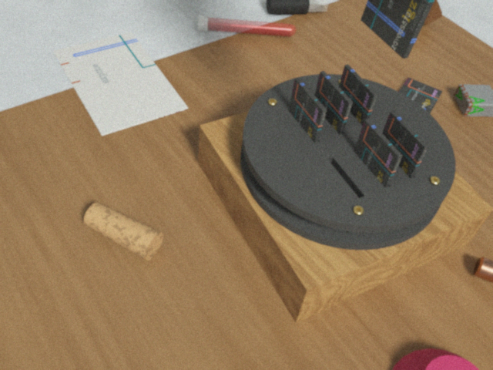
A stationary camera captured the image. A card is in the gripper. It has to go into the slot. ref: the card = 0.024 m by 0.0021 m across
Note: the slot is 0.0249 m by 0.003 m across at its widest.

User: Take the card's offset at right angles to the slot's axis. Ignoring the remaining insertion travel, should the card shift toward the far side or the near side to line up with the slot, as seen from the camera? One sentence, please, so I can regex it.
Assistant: It should shift toward the far side.
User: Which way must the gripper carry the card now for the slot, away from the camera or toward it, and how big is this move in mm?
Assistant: Away from the camera, 3.0 mm.
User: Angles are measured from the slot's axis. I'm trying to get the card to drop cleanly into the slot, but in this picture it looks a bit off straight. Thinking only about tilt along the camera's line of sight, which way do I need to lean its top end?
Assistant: Toward the camera
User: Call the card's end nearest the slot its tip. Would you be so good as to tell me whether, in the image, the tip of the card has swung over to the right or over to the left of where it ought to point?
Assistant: It has swung 4° over to the left.
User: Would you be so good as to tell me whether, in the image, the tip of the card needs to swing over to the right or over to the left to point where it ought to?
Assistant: It needs to swing 4° over to the right.
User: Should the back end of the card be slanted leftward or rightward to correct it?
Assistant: It should be slanted leftward.
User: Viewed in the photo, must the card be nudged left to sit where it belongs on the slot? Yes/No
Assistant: No
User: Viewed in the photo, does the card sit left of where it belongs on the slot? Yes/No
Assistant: Yes
